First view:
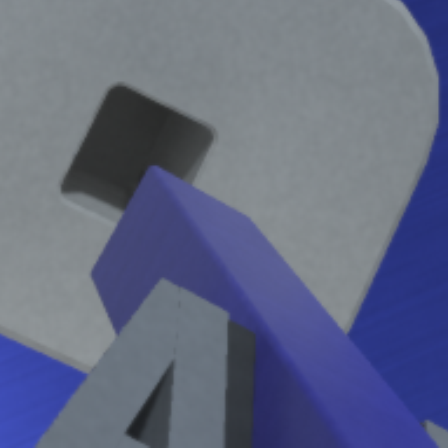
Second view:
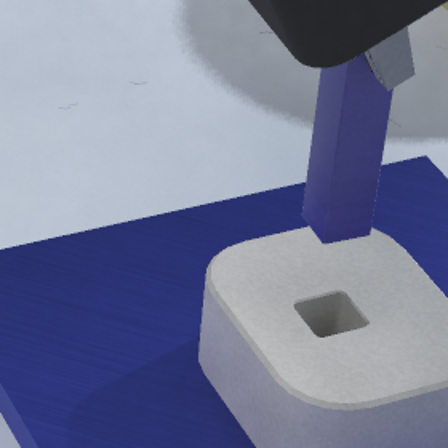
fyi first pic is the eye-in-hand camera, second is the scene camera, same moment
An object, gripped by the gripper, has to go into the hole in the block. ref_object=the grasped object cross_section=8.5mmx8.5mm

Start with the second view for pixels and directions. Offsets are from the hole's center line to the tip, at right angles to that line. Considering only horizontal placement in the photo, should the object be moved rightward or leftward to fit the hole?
It should be moved rightward.

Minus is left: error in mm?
-1.2 mm

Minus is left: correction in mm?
1.2 mm

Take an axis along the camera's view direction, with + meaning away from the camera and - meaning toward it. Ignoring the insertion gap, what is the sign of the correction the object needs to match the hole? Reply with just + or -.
+

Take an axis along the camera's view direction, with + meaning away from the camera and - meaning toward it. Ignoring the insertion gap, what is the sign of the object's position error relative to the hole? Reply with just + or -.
-

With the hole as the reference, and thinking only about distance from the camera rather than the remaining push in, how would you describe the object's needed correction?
Further from the camera

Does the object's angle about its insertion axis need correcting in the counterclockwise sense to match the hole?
Yes.
